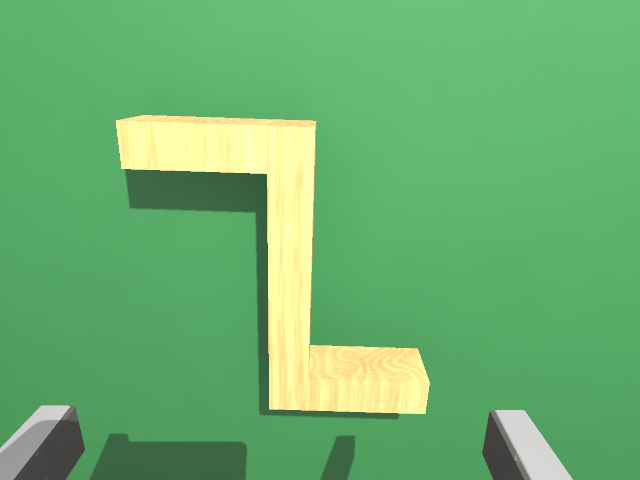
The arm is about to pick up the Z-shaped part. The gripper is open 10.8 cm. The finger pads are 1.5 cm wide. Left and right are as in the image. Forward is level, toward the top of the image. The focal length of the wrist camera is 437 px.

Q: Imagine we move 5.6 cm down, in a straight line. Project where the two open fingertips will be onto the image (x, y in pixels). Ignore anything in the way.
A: [155, 320] and [434, 322]

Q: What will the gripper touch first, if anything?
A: Nothing
